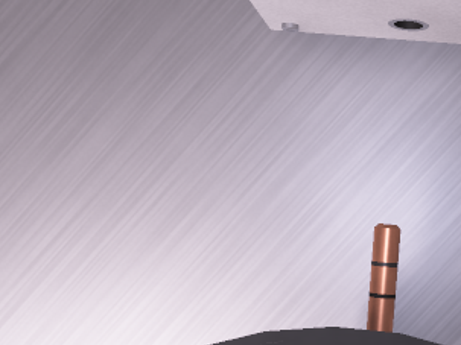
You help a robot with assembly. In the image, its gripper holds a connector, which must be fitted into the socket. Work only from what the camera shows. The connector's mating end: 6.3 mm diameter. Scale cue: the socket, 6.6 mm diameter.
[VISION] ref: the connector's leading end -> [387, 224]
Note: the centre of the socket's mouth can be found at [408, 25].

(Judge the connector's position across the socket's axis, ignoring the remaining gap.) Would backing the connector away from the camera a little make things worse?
Yes

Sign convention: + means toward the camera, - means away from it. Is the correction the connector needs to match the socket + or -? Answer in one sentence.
The correction is +.

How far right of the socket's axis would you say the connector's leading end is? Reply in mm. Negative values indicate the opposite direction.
-3.1

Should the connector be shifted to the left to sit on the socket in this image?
No

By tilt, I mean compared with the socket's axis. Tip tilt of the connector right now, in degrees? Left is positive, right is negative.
-2°

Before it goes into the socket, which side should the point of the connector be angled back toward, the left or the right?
It should be angled back toward the left.
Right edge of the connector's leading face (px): [397, 225]
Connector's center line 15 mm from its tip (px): [382, 286]
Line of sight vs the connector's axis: 89 deg
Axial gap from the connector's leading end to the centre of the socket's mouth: 44.7 mm
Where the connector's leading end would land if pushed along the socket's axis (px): [394, 26]
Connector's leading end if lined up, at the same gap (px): [400, 225]
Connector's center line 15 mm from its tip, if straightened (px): [385, 286]
